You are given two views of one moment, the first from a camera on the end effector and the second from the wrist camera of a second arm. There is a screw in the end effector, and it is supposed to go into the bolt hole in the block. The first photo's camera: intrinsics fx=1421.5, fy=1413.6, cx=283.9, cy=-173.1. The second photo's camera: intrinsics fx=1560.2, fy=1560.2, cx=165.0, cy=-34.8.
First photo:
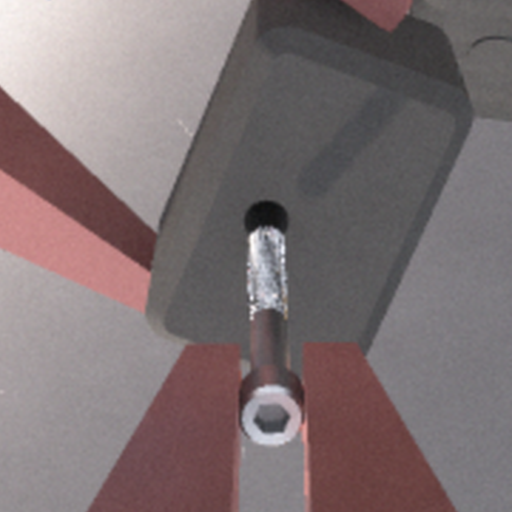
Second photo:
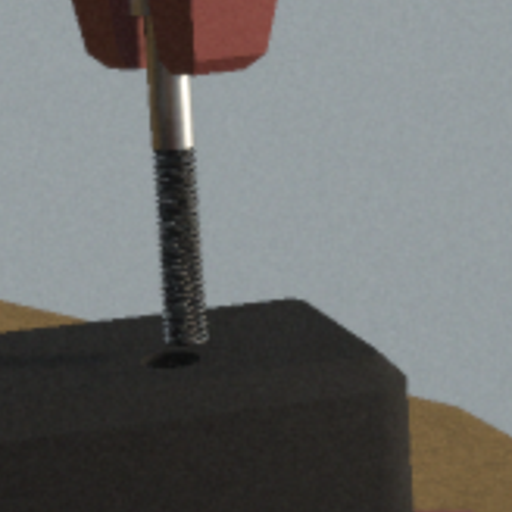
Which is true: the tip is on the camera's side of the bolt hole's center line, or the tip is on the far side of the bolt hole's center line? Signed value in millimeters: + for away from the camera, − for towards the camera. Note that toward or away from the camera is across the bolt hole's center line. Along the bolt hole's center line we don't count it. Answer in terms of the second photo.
1
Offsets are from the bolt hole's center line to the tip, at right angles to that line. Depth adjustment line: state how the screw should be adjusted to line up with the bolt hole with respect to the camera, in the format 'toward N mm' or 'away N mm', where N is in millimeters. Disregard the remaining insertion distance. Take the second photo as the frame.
toward 1 mm
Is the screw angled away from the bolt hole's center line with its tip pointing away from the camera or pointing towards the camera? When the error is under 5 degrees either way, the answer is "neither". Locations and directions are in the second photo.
neither
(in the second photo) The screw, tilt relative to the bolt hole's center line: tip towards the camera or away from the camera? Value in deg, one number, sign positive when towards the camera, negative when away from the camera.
1
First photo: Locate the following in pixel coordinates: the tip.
[266, 241]
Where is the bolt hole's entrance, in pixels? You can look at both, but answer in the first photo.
[266, 221]
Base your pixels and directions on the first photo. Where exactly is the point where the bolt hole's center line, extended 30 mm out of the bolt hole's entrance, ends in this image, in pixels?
[265, 374]
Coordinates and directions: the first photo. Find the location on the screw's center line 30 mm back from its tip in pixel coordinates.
[271, 399]
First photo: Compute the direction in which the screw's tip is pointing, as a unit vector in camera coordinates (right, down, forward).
[-0.03, -0.21, 0.98]
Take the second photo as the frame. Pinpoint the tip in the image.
[186, 340]
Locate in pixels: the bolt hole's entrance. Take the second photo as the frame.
[169, 359]
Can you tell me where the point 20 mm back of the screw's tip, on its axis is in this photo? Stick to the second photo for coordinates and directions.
[171, 115]
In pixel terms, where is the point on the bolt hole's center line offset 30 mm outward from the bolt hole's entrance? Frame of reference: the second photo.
[151, 18]
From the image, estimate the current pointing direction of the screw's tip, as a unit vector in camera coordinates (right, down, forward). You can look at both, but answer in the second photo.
[0.07, 1.00, 0.02]
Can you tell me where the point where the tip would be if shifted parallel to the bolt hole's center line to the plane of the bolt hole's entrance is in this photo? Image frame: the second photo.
[187, 355]
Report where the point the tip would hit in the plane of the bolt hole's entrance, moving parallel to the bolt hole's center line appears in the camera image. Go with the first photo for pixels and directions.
[266, 235]
